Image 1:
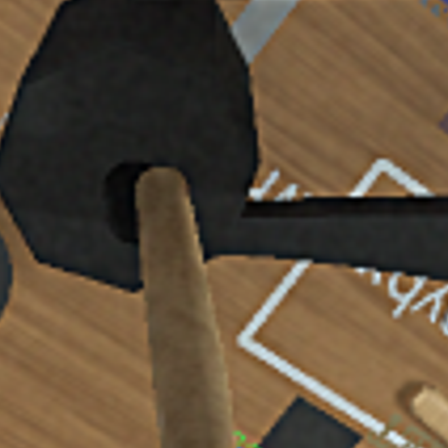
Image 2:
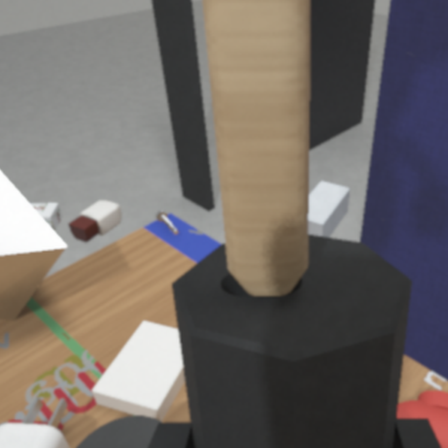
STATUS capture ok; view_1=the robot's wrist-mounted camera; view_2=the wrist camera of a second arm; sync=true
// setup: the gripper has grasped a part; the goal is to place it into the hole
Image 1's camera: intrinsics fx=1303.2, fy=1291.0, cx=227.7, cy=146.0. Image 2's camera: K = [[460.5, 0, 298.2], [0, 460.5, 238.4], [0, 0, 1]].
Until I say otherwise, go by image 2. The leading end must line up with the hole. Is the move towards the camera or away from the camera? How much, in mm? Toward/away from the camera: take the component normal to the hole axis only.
away, 3.9 mm

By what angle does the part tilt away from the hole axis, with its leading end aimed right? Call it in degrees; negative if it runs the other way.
0

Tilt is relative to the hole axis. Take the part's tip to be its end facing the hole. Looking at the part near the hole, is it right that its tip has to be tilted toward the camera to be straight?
Yes

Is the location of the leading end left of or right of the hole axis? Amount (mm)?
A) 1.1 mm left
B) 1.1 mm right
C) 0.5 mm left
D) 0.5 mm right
B

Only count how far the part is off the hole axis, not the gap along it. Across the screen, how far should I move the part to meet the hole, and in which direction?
1.1 mm to the left
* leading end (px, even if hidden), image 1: (160, 195)
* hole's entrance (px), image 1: (134, 202)
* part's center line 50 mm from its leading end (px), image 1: (186, 362)
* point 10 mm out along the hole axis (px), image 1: (130, 229)
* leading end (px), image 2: (269, 286)
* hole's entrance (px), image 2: (261, 281)
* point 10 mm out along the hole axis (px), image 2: (259, 222)
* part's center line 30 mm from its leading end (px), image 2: (259, 71)
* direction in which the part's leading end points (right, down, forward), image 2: [0.00, 0.87, 0.49]
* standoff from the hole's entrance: 1.3 mm
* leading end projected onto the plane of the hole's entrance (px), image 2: (269, 294)
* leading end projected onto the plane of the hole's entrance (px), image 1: (161, 192)

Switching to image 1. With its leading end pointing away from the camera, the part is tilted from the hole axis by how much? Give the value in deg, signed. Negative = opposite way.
+1
